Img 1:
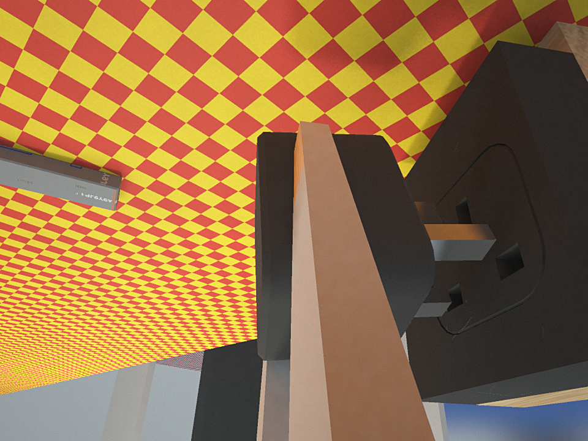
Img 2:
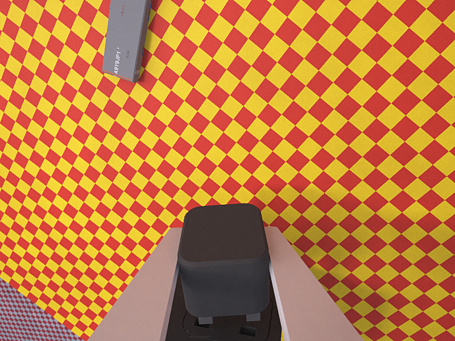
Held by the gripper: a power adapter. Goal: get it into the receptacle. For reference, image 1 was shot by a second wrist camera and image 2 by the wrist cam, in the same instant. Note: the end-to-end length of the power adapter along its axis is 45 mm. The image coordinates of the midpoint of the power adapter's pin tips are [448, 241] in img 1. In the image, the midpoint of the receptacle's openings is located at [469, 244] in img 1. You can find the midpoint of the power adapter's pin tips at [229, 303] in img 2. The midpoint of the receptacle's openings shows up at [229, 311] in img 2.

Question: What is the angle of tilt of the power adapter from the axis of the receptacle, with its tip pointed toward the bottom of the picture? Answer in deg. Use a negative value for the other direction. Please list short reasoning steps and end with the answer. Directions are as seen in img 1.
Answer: Tip at [448, 241]
30 mm back along its center line: [323, 242]
If it were straight, that would be at [323, 228]
The difference has a component of 14.0 px toward the bottom of the picture
At about 4.43 px/mm, that's 14.0 / 4.43 = 3.2 mm
Its tail end leans asin(3.2 / 30) = 6° that way, so its tip points toward the top of the picture
Answer: -6
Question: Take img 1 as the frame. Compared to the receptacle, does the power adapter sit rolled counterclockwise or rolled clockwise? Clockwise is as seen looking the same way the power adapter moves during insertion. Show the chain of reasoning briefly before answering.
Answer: Across its tip, its midline runs from [432, 207] to [467, 282]
Matched to the receptacle, that would run from [436, 200] to [462, 288]
So it's rolled about 14° counterclockwise
Answer: counterclockwise
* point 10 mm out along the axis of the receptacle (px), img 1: [429, 239]
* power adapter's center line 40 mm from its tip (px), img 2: [223, 237]
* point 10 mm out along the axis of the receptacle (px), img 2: [229, 295]
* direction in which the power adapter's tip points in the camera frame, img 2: [0.07, 0.90, 0.43]
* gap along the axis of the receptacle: 5.3 mm
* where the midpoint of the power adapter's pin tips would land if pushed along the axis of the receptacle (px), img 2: [229, 311]
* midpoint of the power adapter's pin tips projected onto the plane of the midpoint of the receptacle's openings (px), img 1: [469, 244]
